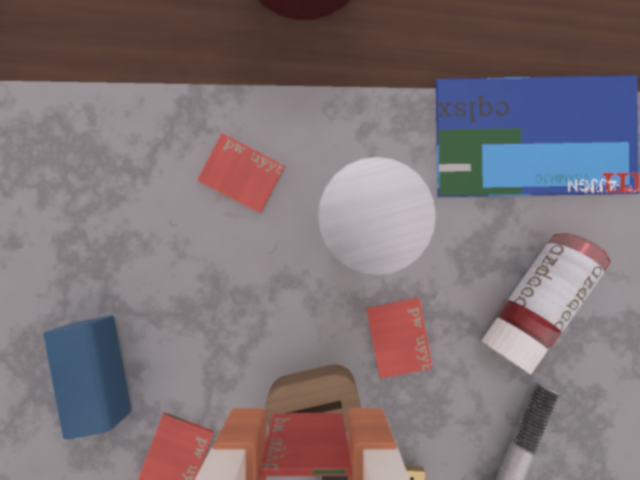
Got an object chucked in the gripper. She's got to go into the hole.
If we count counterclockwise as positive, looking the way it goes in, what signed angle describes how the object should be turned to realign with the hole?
13°

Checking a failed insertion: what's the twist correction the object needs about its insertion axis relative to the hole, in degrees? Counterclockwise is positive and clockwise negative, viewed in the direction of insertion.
13°

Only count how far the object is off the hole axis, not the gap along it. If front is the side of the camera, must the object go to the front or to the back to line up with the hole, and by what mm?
To the back, 10.3 mm.

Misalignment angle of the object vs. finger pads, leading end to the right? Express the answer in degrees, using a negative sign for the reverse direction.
-1
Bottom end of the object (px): [307, 415]
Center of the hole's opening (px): [311, 411]
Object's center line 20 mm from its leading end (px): [306, 447]
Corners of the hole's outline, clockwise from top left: [281, 414], [340, 400], [342, 408], [283, 421]
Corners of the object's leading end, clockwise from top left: [273, 413], [342, 412], [342, 418], [273, 419]
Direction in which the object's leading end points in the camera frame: [-0.01, -0.01, 1.00]
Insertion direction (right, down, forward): [0.00, 0.00, 1.00]
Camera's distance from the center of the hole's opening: 17.4 cm
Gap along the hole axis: 27.0 mm
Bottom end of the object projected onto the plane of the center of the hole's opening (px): [310, 386]
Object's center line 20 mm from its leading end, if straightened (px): [305, 447]
